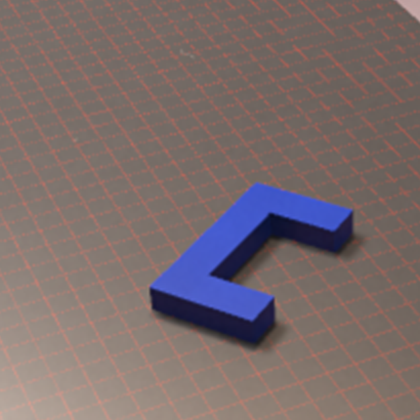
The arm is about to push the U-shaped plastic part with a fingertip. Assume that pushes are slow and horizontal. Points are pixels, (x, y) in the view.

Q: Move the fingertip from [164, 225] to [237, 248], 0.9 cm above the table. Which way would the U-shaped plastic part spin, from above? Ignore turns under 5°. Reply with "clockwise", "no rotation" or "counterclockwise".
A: no rotation
